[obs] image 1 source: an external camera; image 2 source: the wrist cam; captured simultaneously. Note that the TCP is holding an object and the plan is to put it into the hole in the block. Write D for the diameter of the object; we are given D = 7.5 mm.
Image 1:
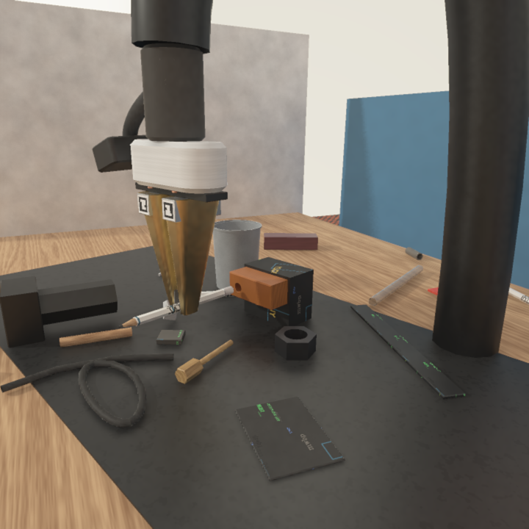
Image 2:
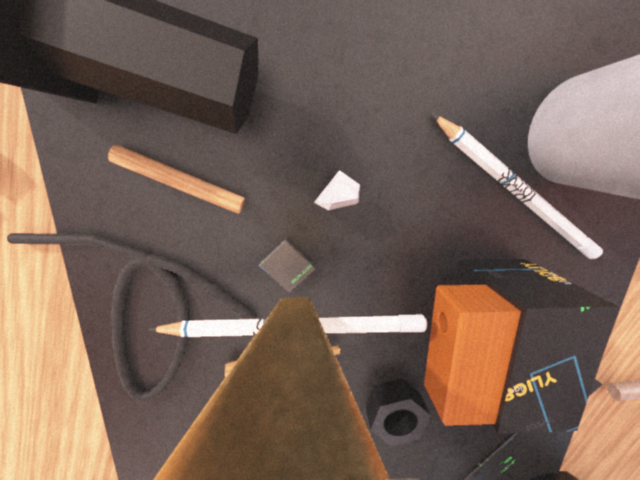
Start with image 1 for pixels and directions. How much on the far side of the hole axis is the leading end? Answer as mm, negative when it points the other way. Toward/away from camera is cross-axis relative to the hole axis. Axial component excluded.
0.0
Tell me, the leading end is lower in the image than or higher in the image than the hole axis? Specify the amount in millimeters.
0.0 mm
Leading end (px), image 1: (231,289)
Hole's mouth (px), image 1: (237,287)
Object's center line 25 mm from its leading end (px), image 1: (212,296)
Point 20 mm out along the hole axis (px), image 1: (222,292)
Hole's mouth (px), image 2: (442,322)
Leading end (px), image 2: (424,323)
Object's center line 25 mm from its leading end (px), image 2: (369,324)
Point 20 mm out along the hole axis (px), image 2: (398,323)
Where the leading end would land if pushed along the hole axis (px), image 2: (442,322)
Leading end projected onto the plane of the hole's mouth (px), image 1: (237,287)
